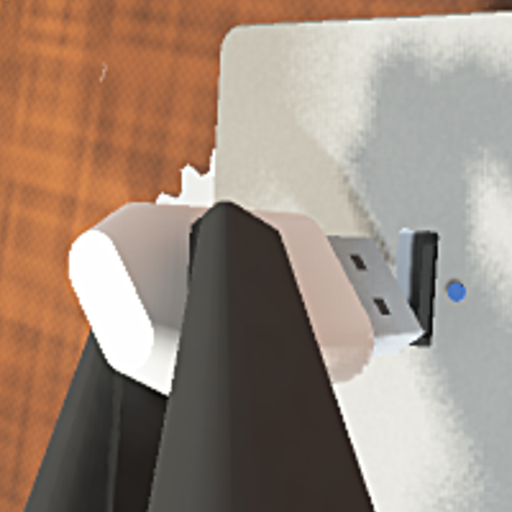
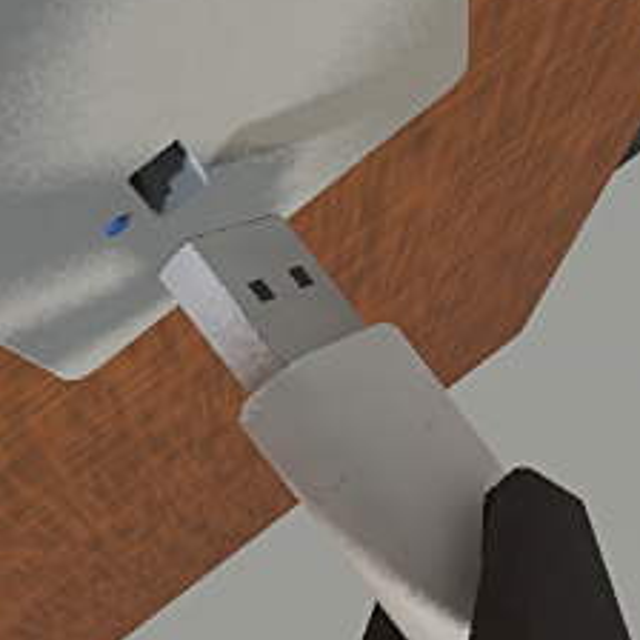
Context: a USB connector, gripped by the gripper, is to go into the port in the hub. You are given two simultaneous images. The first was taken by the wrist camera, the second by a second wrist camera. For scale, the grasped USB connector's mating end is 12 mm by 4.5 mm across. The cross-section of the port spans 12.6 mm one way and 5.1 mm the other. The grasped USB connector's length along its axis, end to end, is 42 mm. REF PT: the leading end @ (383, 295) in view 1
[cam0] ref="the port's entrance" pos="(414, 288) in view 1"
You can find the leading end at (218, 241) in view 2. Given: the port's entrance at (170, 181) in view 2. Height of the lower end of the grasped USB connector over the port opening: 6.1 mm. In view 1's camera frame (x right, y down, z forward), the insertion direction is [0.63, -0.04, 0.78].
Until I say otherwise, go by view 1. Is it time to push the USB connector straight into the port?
No. Roll the USB connector 36.6 degrees clockwise, as seen from its back end. Move the USB connector 0.7 mm toward the top of the picture. Then push it straight in.
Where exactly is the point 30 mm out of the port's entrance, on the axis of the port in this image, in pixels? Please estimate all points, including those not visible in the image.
(241, 292)
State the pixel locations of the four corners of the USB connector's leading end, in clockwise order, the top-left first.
(343, 259), (373, 236), (425, 333), (394, 355)
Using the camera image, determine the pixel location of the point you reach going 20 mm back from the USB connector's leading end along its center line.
(271, 297)
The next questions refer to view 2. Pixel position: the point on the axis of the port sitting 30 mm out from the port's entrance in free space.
(415, 485)
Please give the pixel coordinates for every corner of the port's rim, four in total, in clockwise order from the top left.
(125, 179), (180, 135), (209, 183), (160, 222)
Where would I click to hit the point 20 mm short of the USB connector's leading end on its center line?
(379, 449)
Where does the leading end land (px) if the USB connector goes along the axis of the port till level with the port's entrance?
(168, 178)
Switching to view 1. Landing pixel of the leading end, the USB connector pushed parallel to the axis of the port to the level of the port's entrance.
(414, 294)
